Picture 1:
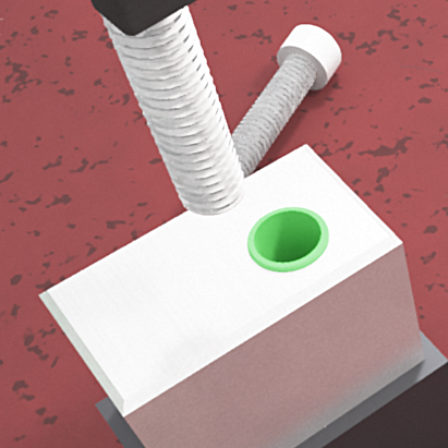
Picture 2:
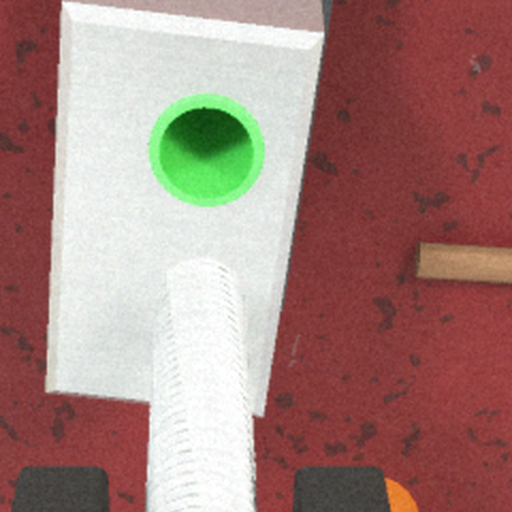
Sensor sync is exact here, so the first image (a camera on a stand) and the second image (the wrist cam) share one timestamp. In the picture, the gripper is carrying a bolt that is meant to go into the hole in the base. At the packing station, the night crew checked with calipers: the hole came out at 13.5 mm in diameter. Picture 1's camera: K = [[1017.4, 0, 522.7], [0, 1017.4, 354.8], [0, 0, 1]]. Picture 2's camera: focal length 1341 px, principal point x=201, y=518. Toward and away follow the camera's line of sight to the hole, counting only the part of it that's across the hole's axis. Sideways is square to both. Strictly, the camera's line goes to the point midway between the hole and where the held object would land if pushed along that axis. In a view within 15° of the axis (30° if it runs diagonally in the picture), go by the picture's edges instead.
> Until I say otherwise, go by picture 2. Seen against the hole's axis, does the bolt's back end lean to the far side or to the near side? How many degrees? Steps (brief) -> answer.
If it were straight, the bolt would be seen about 28° from end-on
It's seen about 28° from end-on
Its back end leans 28 - 28 = 0°
=> 0°

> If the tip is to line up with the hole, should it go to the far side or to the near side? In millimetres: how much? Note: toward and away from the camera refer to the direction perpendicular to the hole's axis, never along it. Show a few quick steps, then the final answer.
Picture 2: tip at x=201, y=295, hole at x=206, y=153
Picture 1: tip at x=213, y=191, hole at x=287, y=236
Let g be the gap along the axis, d the offset away from picture 2's camera, and s the offset to the right in picture 2
s ≈ 1.2 mm
In picture 2 it looks 18.3 mm out along the axis: 0.38 g + 0.93 d - 0.01 s = 18.3
In picture 1 it looks 11.2 mm out along the axis: 0.66 g - 0.24 d - 0.71 s = 11.2
Solving: g = 22.1 mm, d = 10.6 mm
=> Near side, 10.6 mm

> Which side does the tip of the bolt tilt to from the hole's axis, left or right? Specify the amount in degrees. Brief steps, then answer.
Tip at x=201, y=295
30 mm back along its center line: x=201, y=417
If it were straight, that would be at x=190, y=418
The difference has a component of 11.2 px right
At about 8.62 px/mm, that's 11.2 / 8.62 = 1.3 mm
Its back end leans asin(1.3 / 30) = 2° that way, so its tip points left
=> Left, 2°

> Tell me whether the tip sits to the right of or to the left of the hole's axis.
Right
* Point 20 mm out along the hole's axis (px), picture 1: x=263, y=166
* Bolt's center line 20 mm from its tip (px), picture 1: x=182, y=110
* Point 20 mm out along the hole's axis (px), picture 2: x=200, y=213
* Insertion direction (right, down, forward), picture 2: [0.04, -0.61, 0.79]
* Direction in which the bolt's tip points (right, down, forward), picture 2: [0.00, -0.60, 0.80]
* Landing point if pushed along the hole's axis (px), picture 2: x=207, y=224
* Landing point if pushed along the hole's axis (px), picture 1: x=245, y=267

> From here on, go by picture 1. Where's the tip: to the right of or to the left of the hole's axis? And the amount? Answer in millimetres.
Left, 9.9 mm

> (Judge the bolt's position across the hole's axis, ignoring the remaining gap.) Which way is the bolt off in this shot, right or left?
It's off to the left.
